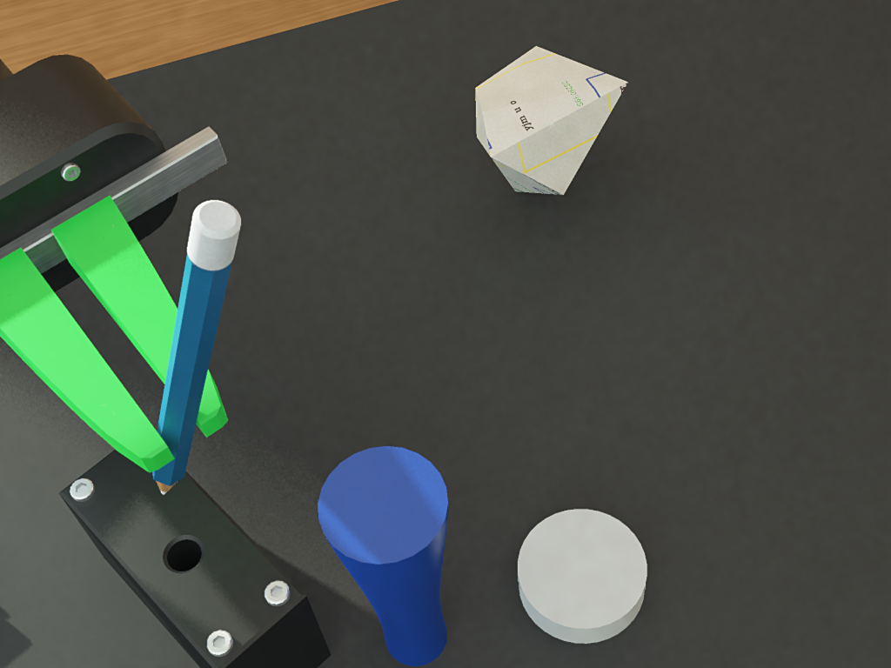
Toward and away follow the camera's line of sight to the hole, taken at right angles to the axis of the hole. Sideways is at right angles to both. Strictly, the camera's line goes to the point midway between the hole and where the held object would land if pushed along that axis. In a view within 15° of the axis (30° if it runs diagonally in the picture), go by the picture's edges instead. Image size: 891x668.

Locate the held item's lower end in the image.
(163, 492)
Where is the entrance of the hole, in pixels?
(183, 553)
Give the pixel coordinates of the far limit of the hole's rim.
(176, 540)
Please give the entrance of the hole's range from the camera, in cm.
37.4 cm
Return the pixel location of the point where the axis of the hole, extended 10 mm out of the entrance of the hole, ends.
(174, 538)
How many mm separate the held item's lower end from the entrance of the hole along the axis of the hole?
31 mm
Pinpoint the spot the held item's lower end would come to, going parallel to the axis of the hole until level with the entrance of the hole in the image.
(191, 543)
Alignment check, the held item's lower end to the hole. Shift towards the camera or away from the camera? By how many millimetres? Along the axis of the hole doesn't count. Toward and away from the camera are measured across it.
Towards, 1 mm
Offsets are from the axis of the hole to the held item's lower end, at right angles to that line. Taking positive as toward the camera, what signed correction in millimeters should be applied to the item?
+1 mm
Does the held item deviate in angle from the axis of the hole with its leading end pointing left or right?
Left
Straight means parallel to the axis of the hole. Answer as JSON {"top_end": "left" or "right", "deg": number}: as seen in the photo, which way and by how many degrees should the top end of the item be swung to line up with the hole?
{"top_end": "left", "deg": 15}
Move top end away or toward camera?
away
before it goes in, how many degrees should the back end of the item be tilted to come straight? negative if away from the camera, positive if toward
-12°
